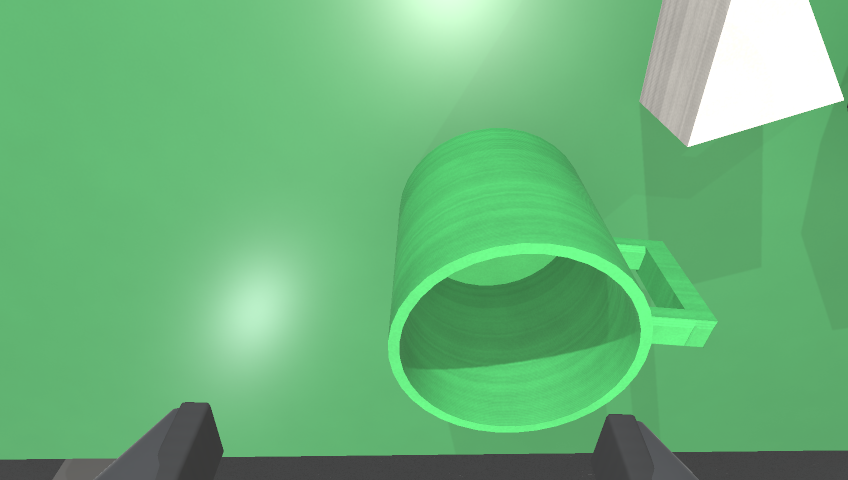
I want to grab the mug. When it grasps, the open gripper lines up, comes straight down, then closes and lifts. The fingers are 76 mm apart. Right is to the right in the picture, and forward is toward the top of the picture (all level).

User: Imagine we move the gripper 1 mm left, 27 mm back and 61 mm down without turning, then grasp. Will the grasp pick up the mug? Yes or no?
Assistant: Yes
